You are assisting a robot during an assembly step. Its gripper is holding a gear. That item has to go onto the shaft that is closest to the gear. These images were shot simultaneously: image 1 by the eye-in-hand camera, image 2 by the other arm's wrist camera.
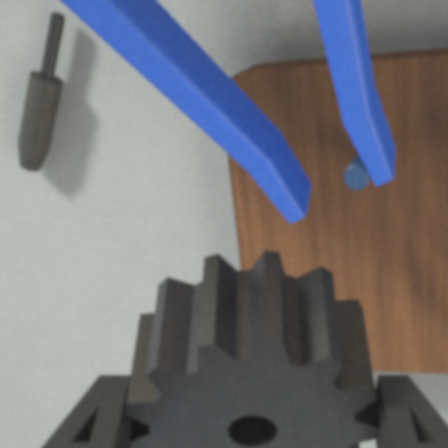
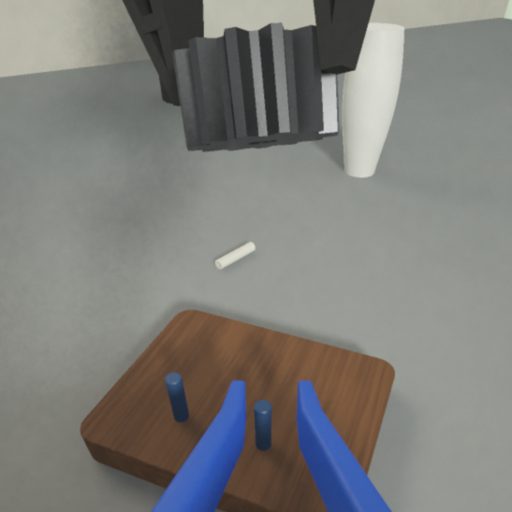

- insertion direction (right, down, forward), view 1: [0.28, -0.45, 0.85]
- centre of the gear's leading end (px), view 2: (262, 142)
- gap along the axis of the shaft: 83.0 mm
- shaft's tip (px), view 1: (355, 178)
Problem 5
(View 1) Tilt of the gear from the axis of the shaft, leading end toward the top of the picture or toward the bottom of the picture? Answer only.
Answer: up
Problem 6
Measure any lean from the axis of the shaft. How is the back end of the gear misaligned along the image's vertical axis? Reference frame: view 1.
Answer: Tilted down
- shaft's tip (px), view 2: (262, 405)
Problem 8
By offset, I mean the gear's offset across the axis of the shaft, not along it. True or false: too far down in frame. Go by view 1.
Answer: True
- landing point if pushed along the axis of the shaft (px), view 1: (355, 184)
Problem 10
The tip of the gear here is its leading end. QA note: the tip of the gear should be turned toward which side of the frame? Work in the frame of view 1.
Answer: Right
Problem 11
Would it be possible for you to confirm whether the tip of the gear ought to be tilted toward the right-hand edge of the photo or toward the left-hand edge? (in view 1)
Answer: It ought to be tilted toward the right-hand edge.
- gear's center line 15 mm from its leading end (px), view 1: (252, 425)
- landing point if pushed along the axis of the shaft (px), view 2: (264, 402)
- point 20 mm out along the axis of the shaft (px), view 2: (262, 363)
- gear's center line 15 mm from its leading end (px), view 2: (254, 57)
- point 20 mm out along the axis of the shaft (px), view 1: (339, 202)
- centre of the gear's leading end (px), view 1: (252, 341)
